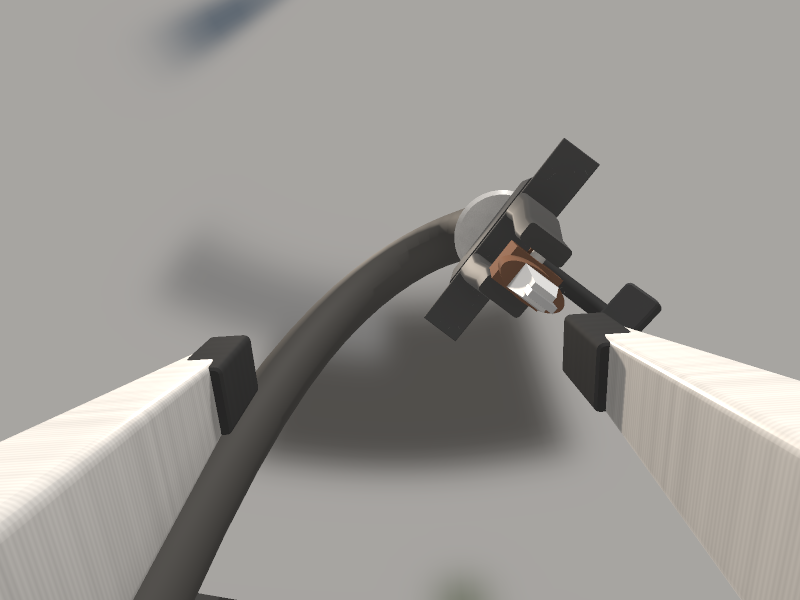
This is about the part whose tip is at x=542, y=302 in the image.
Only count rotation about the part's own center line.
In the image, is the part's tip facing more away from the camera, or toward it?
toward

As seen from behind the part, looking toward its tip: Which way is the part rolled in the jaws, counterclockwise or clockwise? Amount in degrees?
0 degrees
